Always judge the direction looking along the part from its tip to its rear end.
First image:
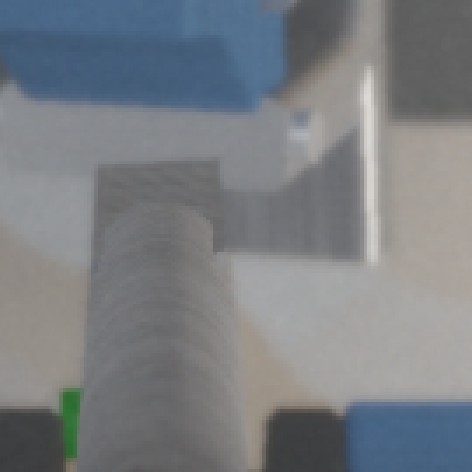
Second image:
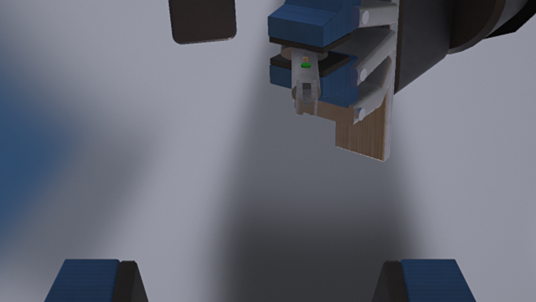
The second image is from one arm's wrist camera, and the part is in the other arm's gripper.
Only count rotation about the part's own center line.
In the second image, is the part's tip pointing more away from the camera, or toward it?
toward
